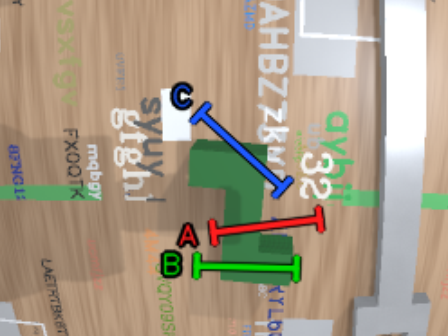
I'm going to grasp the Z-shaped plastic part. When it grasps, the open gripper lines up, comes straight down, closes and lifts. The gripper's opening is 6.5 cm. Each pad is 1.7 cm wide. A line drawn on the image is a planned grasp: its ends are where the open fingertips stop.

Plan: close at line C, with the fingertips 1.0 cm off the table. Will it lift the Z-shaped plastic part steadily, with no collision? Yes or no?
No
